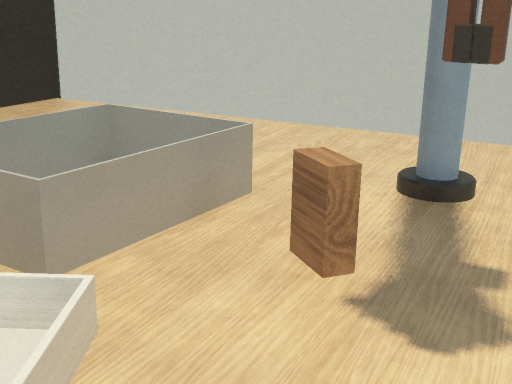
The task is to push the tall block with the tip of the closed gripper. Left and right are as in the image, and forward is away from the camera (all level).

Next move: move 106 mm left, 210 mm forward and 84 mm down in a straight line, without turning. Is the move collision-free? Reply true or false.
true
